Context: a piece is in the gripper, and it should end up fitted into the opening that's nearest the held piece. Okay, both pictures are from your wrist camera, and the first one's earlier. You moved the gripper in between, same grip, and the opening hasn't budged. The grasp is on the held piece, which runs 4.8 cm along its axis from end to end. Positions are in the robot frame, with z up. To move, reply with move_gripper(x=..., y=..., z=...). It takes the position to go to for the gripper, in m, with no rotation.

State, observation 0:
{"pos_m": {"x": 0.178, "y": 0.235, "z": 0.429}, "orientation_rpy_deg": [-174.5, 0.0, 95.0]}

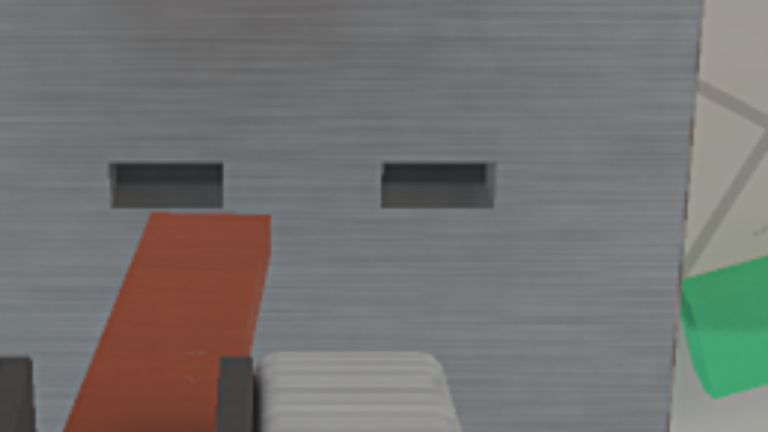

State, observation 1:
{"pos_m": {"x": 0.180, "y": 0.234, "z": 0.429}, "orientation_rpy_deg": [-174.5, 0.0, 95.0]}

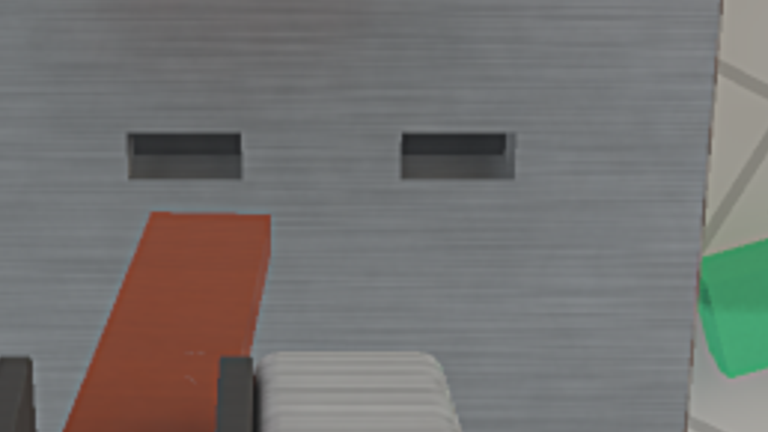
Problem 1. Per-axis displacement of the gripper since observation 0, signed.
{"x": 0.002, "y": -0.001, "z": 0.000}
